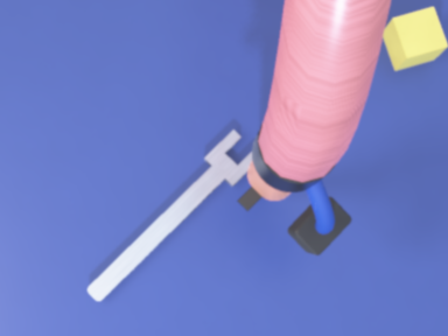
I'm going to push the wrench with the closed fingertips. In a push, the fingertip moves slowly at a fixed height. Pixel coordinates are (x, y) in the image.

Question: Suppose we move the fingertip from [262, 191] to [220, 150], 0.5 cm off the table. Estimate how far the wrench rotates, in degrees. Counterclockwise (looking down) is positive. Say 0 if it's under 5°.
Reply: 17
